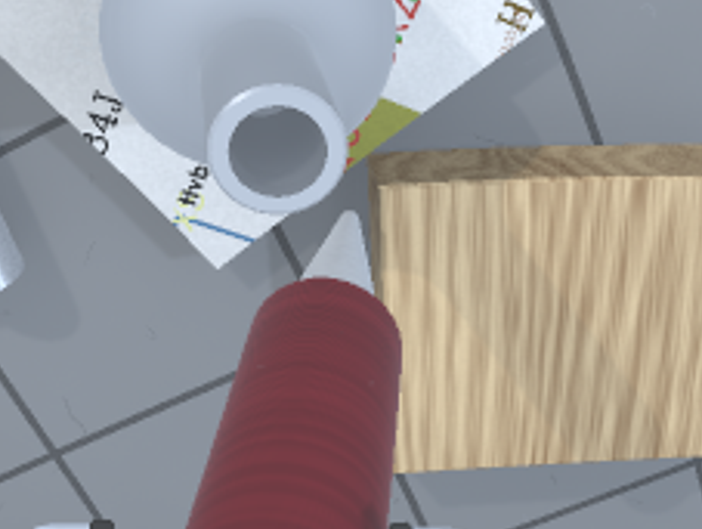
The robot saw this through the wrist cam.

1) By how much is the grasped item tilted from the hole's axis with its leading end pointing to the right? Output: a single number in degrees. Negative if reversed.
10
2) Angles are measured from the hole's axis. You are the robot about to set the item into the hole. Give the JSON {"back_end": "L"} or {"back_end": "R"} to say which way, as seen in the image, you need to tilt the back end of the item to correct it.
{"back_end": "R"}
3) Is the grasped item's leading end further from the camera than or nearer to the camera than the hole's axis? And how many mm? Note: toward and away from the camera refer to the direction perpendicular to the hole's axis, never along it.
3.8 mm further
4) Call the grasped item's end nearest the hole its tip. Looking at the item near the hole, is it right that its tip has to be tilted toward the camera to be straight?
Yes
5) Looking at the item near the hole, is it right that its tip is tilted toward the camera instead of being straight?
No
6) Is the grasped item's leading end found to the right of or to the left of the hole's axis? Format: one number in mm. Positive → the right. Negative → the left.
4.6
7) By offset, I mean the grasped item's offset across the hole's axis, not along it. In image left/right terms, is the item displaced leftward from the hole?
No
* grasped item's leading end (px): (349, 219)
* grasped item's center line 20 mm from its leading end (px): (331, 313)
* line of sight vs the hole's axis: 20°
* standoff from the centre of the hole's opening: 10.6 mm
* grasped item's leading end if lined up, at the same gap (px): (287, 193)
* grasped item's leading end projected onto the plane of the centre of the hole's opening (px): (335, 175)
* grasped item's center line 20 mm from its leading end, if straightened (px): (383, 325)
